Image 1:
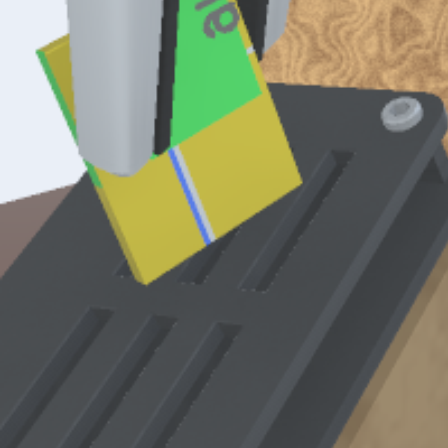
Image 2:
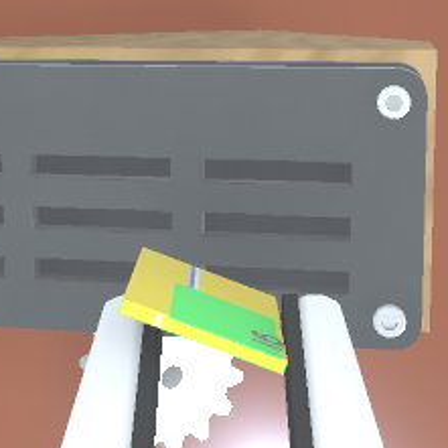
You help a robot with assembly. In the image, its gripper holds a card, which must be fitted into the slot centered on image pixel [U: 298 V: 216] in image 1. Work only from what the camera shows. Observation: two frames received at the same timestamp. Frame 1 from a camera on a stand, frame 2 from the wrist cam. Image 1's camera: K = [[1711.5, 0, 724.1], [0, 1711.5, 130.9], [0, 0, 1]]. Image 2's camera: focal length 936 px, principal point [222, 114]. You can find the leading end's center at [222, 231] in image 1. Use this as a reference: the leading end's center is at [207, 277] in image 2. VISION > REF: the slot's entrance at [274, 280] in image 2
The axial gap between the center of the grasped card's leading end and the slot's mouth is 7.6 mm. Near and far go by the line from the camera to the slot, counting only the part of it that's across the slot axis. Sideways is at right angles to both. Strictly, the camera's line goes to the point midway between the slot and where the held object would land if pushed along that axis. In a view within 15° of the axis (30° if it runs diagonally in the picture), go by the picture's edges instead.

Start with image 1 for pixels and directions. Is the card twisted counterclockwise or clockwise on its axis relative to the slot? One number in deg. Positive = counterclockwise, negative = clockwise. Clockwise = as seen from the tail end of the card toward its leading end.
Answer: -21
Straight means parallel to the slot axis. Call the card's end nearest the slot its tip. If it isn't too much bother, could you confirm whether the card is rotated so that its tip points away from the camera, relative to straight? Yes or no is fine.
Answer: No
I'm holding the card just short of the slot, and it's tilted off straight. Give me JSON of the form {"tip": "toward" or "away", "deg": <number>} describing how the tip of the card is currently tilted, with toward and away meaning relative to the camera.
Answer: {"tip": "toward", "deg": 9}
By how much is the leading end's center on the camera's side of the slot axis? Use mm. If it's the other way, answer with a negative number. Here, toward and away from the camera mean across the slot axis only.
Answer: 5.7
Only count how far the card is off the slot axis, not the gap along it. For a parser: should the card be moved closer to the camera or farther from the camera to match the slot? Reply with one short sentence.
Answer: It should be moved farther from the camera.
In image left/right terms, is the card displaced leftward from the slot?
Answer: Yes
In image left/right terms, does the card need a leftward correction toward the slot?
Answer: No
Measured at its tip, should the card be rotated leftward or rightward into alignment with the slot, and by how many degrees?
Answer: Rightward, 5°
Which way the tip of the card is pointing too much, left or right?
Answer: It points too much to the left.
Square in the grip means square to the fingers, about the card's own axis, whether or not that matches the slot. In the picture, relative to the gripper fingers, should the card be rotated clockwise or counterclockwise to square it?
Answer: It should be rotated counterclockwise.
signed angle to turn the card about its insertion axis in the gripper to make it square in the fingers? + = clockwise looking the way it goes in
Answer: -21°
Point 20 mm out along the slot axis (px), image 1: [243, 101]
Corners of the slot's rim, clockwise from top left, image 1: [330, 148], [354, 150], [264, 290], [238, 287]
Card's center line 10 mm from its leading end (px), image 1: [195, 164]
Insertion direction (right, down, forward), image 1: [0.18, 0.74, 0.65]
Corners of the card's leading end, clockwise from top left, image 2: [142, 246], [275, 296], [270, 308], [138, 258]
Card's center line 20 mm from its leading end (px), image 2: [204, 311]
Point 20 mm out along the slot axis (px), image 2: [259, 319]
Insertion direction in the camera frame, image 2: [0.17, -0.13, 0.98]
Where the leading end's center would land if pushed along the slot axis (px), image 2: [215, 264]
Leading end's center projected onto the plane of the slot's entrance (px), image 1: [244, 273]
